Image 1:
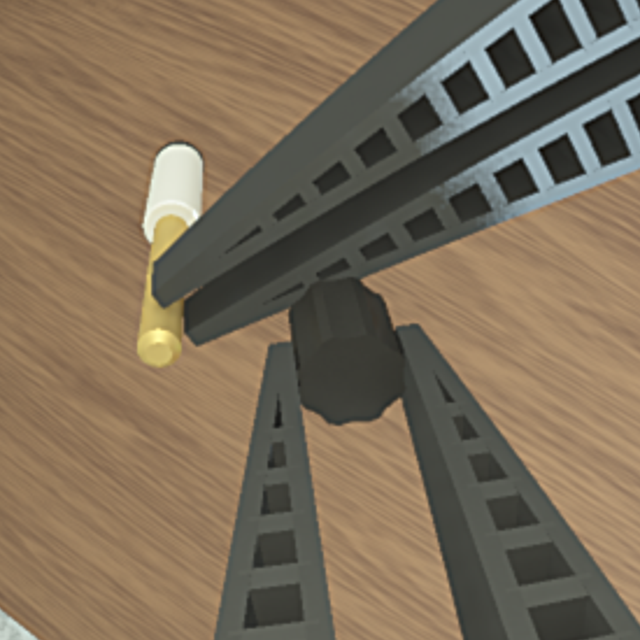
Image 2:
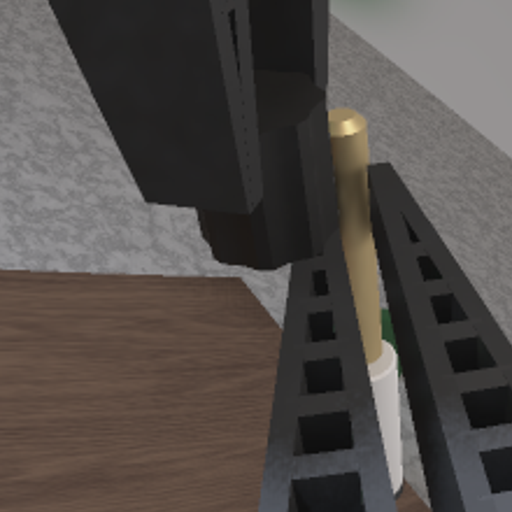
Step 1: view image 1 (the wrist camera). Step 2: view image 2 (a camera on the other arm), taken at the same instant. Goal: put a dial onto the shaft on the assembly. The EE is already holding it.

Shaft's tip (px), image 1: x=158, y=353
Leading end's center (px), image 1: x=337, y=320
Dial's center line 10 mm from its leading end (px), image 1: x=344, y=350
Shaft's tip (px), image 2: x=340, y=114
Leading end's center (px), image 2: x=270, y=229
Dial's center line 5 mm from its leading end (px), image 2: x=265, y=198
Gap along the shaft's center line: 0 mm
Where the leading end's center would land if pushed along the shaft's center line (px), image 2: x=270, y=232
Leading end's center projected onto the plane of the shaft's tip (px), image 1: x=337, y=318
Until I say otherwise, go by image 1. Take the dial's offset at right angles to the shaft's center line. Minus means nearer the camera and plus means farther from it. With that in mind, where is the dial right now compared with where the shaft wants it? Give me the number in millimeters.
-5 mm
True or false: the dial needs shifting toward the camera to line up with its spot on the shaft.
False
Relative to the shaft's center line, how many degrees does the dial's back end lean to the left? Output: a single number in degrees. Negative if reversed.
0.0
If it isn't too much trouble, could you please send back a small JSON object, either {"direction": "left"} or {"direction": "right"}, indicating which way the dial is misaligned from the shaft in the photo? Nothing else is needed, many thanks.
{"direction": "right"}
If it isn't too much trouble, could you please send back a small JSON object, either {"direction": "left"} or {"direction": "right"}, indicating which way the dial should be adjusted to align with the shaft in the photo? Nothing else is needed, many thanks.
{"direction": "left"}
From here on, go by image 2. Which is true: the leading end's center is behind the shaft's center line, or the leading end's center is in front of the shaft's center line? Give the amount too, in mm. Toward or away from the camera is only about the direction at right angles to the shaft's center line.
In front, 30 mm
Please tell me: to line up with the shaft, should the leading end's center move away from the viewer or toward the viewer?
Away
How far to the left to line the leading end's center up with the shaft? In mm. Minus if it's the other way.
-12
